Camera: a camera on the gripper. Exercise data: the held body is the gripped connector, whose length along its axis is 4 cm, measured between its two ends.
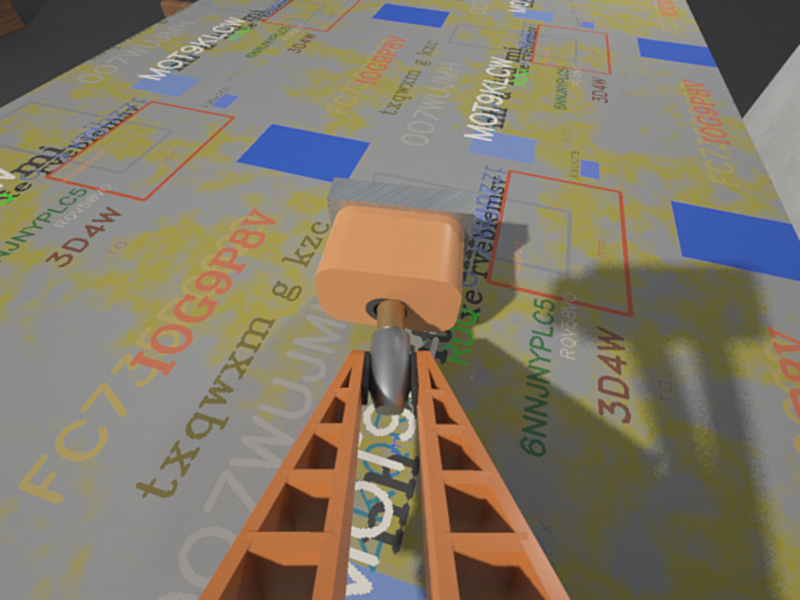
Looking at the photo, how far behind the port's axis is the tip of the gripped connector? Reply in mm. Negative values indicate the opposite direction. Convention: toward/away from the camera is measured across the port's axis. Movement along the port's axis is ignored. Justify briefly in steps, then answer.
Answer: Leading end at (391, 304), port at (386, 311)
Gap along the axis ≈ 0.6 mm
Pushed straight in, it lands at (391, 303)
Its miss has a component of 8.3 px toward the viewer
Scale that way ≈ 1.52 px/mm
Offset = 8.3 / 1.52 = 5.5 mm
=> -5.5

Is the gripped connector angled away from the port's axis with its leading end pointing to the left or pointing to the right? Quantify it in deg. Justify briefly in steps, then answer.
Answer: Leading end at (391, 304)
30 mm back along its center line: (390, 380)
If it were straight, that would be at (377, 379)
The difference has a component of 12.0 px to the right
At about 3.1 px/mm, that's 12.0 / 3.1 = 3.9 mm
Its tail end leans asin(3.9 / 30) = 7° that way, so its leading end points to the left
=> Left, 7°

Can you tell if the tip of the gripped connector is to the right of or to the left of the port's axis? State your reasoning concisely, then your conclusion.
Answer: Leading end at (391, 304), port at (386, 311)
Gap along the axis ≈ 0.6 mm
Pushed straight in, it lands at (391, 303)
Its miss has a component of 3.9 px to the right
Scale that way ≈ 2.66 px/mm
Offset = 3.9 / 2.66 = 1.5 mm
=> Right

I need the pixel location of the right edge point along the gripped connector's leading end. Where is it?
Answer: (400, 305)

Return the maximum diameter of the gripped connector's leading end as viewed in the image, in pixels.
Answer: 19 px

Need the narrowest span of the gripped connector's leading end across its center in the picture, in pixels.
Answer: 11 px

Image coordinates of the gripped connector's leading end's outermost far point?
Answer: (390, 310)

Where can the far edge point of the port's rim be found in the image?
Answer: (384, 318)

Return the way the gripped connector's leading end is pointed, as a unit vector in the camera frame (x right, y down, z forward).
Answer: [0.00, -0.81, 0.59]

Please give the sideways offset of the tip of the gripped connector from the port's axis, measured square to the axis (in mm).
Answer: 5.7 mm
